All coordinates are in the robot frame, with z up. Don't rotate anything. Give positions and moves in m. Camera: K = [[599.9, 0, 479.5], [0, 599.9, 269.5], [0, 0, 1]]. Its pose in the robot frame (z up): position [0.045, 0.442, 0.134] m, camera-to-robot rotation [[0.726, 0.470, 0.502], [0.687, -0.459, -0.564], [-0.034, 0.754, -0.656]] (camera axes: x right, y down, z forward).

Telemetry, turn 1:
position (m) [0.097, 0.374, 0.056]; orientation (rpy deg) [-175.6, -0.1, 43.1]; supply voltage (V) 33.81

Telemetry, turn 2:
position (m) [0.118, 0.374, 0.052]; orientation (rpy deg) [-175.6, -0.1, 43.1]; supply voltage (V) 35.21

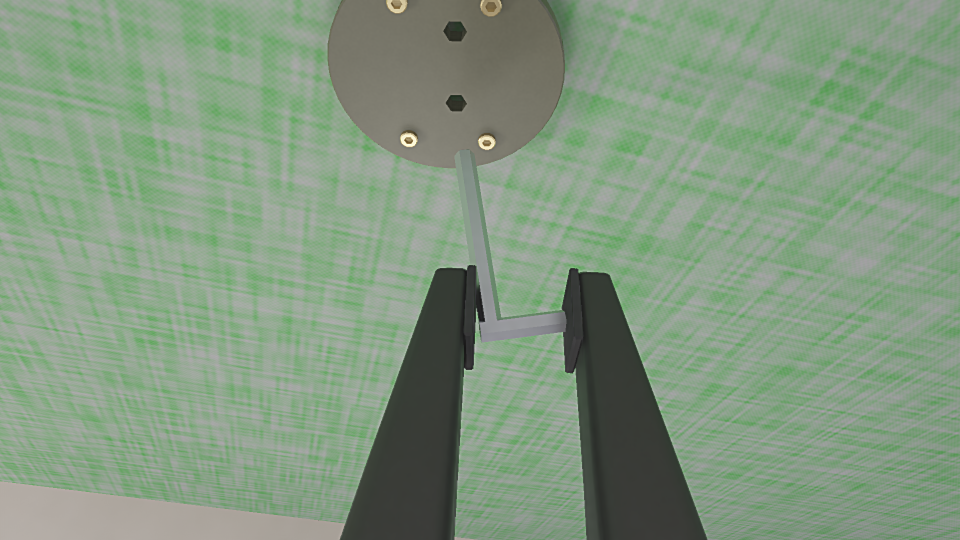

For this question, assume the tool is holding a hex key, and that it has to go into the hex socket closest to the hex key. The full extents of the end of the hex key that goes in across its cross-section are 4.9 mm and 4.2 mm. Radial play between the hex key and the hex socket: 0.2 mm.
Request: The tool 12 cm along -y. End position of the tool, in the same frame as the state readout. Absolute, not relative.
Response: [0.118, 0.254, 0.052]

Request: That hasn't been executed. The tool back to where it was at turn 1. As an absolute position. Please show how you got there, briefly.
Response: Now at [0.118, 0.374, 0.052]
Move by [-0.021, 0.000, 0.004]
x: 0.118 - 0.021 = 0.097
y: 0.374 + 0.000 = 0.374
z: 0.052 + 0.004 = 0.056
Final answer: [0.097, 0.374, 0.056]
